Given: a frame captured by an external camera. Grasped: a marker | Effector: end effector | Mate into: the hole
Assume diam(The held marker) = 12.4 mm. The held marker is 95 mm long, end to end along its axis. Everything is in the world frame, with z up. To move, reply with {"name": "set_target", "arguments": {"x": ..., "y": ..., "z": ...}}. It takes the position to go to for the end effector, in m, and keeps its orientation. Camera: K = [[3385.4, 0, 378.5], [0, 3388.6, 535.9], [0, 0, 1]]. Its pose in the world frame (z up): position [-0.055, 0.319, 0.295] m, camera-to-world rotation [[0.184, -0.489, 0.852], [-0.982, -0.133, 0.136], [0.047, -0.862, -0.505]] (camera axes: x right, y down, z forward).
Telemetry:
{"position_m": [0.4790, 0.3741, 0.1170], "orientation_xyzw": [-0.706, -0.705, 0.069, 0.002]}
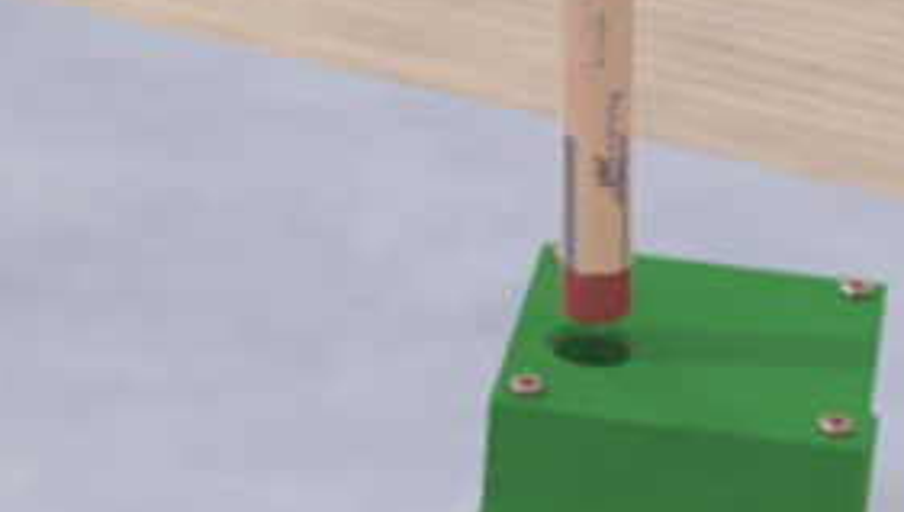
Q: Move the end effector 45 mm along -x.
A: {"name": "set_target", "arguments": {"x": 0.4340, "y": 0.3741, "z": 0.1170}}
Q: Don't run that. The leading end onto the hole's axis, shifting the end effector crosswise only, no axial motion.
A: {"name": "set_target", "arguments": {"x": 0.4772, "y": 0.3742, "z": 0.1170}}
